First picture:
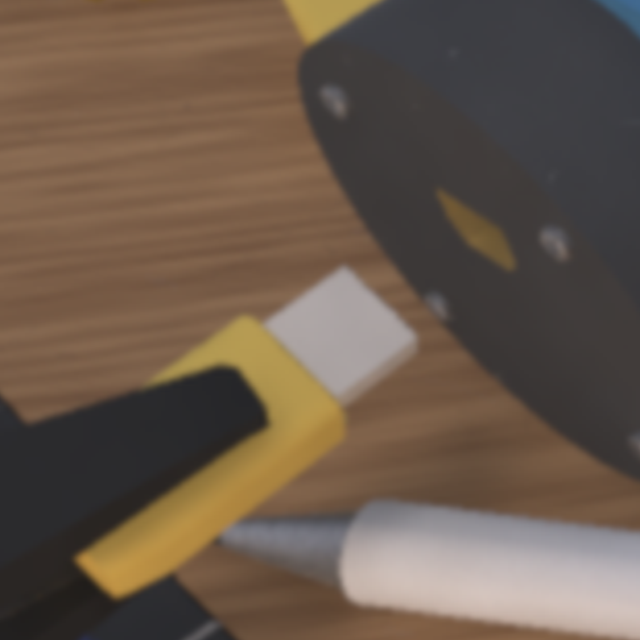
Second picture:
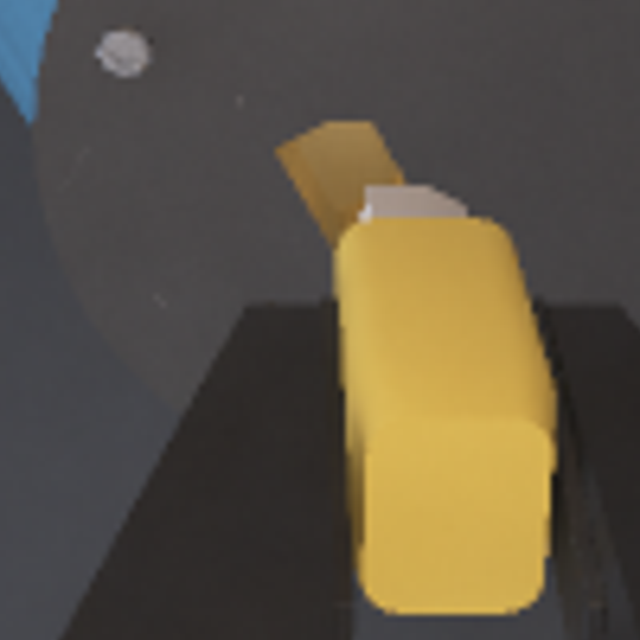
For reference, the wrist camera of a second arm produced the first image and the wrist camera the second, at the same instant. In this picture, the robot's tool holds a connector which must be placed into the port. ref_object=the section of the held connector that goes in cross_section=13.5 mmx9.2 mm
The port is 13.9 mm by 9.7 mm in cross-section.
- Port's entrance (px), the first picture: (478, 233)
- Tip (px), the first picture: (382, 313)
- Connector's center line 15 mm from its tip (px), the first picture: (286, 384)
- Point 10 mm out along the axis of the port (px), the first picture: (418, 277)
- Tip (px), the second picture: (412, 252)
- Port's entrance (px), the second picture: (350, 184)
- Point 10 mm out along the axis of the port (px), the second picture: (354, 224)
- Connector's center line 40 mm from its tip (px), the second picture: (449, 474)
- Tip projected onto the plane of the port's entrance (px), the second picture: (401, 189)
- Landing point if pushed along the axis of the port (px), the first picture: (475, 245)

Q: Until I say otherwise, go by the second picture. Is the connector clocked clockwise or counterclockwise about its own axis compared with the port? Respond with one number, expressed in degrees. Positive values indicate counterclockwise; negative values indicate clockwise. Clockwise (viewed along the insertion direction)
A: -29

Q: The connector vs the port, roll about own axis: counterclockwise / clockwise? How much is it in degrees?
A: Clockwise, 29 degrees

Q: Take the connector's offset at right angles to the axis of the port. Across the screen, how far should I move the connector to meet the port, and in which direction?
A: 5 mm to the left

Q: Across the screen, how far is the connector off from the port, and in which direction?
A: 5 mm to the right

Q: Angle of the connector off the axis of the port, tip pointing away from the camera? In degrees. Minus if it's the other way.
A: 0

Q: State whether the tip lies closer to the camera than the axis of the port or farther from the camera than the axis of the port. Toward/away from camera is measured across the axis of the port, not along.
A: Farther

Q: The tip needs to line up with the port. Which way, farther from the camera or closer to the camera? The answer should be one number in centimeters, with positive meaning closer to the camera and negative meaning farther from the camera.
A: 0.1

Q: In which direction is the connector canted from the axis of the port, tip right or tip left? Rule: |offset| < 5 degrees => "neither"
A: neither

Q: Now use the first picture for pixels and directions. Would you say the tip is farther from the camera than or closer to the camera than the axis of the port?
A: Farther

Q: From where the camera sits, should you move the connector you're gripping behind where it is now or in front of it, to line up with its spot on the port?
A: In front

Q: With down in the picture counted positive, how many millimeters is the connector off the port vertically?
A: 1 mm
